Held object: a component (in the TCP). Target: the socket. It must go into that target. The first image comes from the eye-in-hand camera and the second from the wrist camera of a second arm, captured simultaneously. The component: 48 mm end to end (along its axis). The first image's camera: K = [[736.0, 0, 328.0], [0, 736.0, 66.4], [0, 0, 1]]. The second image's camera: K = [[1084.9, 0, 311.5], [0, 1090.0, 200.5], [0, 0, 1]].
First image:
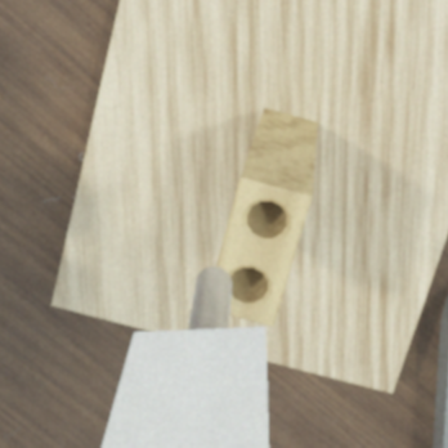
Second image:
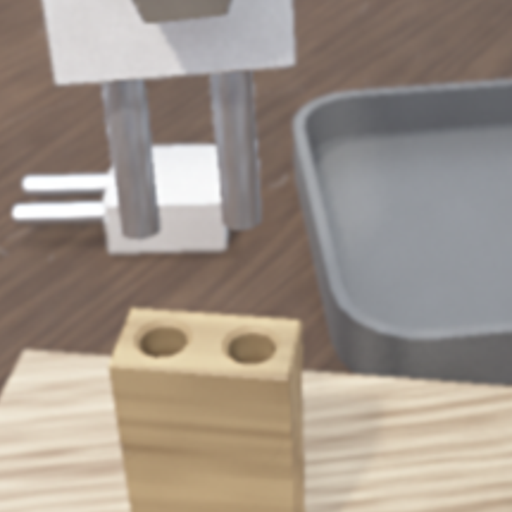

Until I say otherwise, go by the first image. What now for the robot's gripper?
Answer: Tilt the component's back end 6° to the left, pivoting on its tip. Twist it 15° clockwise, as seen from its back end. Shift the component 3.5 mm to the right. Then push it straight in.
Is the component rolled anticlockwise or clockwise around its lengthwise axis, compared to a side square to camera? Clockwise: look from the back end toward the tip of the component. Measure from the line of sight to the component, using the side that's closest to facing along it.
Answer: Anticlockwise
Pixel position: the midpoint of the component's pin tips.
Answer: (214, 324)
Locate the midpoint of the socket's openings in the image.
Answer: (257, 255)
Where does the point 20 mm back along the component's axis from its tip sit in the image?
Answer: (204, 427)
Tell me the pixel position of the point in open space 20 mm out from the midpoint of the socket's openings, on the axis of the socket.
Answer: (241, 324)
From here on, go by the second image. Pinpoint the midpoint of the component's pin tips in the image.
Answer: (191, 225)
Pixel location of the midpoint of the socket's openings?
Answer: (206, 341)
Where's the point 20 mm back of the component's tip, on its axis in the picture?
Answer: (176, 67)
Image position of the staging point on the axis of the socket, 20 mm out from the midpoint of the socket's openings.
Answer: (196, 217)
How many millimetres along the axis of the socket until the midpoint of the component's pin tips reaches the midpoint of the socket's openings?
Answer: 21.3 mm
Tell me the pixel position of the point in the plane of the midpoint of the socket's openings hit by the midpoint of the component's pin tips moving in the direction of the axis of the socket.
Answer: (203, 359)
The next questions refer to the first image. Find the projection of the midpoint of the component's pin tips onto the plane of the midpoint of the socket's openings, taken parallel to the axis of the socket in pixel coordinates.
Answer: (235, 250)
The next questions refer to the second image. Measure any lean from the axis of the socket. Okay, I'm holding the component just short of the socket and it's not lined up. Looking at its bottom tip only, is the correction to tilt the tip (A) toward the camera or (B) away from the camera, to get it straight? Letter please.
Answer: B
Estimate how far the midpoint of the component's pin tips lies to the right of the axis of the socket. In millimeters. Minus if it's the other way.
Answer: -0.7
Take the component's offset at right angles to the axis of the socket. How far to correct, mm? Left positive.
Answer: -0.7 mm
